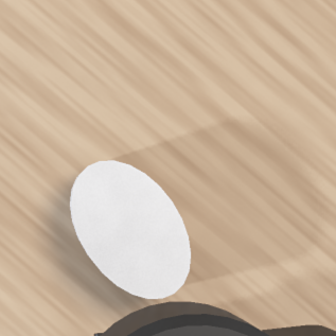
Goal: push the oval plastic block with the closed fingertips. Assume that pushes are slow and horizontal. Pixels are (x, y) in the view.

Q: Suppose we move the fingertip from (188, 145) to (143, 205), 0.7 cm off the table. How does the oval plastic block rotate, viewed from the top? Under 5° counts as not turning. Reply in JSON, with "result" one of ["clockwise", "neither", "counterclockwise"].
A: {"result": "neither"}
